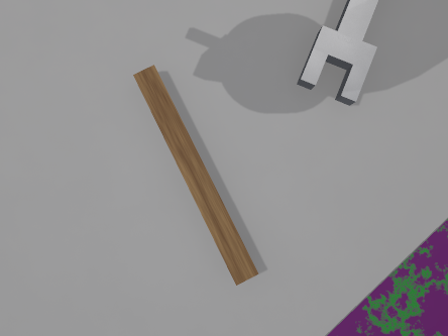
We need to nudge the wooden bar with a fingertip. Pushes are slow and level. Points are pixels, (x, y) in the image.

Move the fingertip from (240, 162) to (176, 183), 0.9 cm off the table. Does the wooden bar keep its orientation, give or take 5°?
No.
